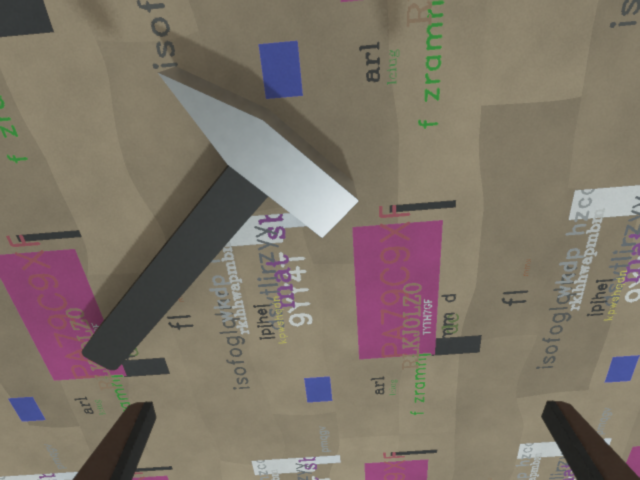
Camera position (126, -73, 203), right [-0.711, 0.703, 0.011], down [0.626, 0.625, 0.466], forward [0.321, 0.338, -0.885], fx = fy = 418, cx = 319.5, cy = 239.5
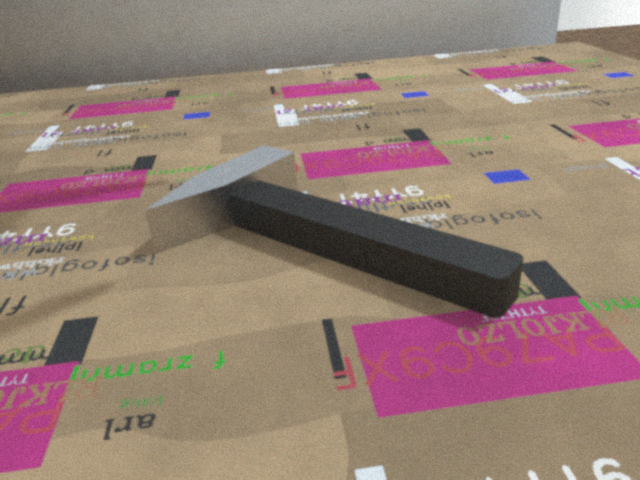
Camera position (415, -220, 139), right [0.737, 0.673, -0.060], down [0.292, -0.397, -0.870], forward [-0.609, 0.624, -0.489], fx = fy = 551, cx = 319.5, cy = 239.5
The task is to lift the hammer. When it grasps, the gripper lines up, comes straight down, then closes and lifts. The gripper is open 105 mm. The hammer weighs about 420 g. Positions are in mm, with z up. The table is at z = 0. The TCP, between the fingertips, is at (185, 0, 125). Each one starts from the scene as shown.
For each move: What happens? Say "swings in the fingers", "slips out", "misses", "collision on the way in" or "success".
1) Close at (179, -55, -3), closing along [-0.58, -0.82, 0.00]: collision on the way in
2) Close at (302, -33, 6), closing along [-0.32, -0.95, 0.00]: swings in the fingers
